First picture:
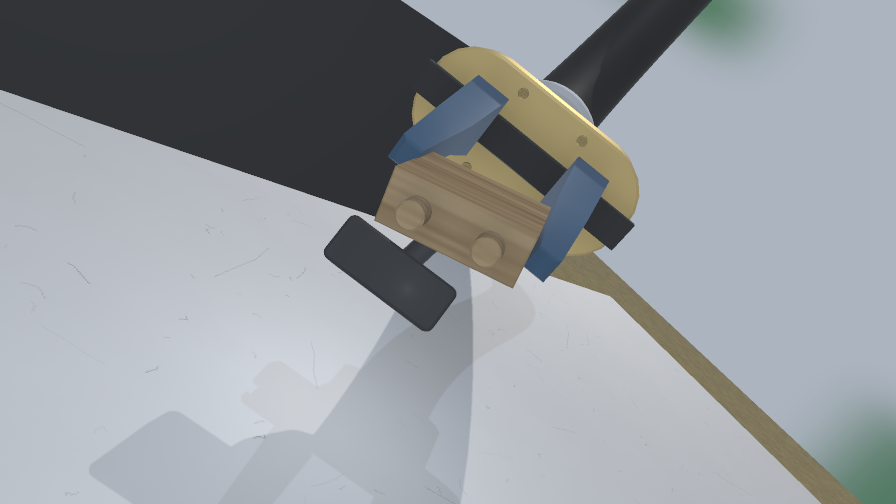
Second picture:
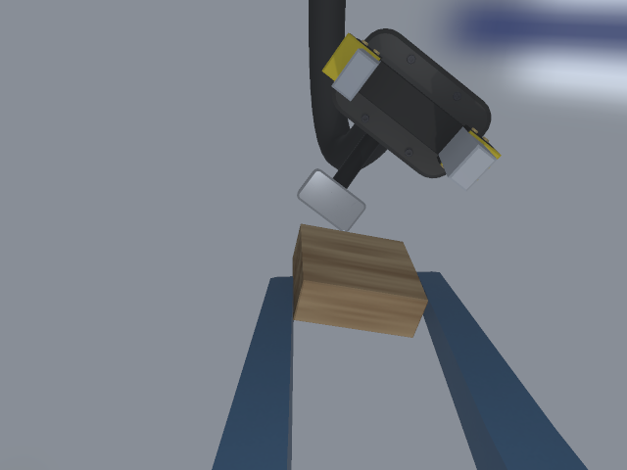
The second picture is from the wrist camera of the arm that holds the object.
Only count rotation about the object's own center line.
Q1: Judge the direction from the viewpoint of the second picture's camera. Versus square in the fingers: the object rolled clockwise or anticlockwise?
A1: Clockwise
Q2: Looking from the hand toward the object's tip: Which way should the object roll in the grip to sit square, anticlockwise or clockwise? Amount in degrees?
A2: Anticlockwise, 14 degrees
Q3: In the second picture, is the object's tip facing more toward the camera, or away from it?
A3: Away
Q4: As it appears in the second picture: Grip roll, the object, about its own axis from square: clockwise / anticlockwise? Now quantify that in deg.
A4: Clockwise, 14 degrees
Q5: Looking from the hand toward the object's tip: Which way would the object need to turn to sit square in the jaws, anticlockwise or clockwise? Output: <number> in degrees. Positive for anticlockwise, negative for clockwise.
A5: 14
